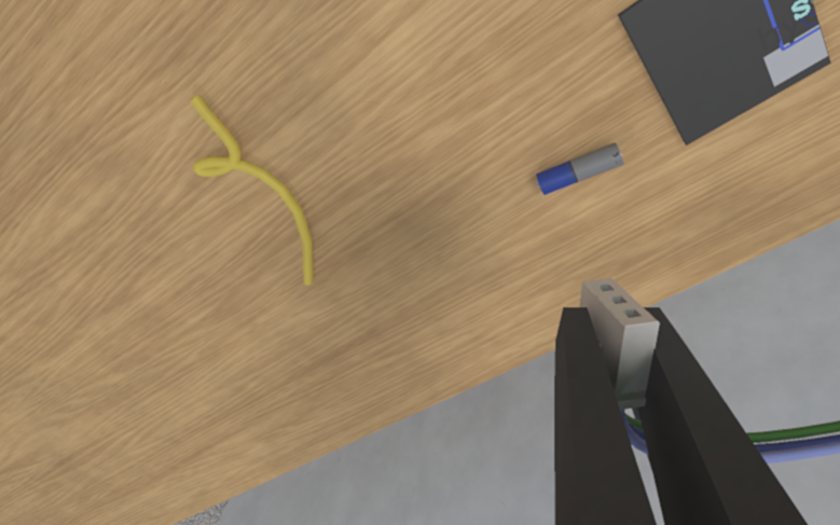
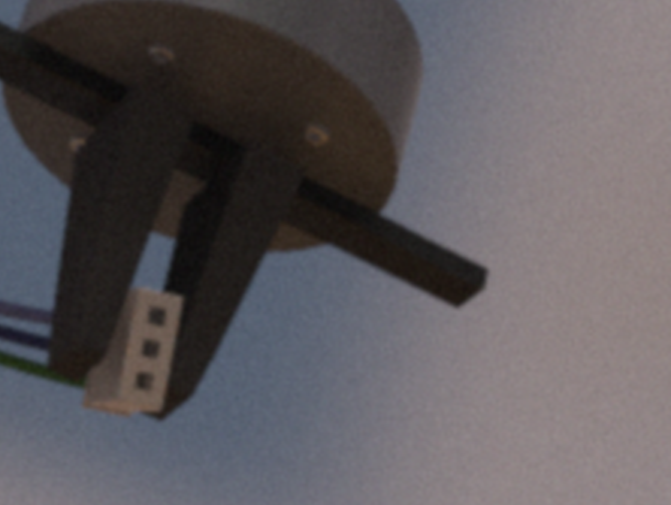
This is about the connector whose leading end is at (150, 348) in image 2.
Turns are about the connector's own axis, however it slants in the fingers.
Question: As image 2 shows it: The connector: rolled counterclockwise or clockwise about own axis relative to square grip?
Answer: Counterclockwise
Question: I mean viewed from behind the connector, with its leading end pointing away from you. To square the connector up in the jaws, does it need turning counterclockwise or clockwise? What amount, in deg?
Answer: 12° counterclockwise
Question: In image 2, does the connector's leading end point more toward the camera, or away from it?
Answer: Toward
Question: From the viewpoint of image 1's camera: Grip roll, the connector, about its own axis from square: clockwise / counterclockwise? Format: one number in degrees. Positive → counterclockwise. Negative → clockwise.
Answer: 12
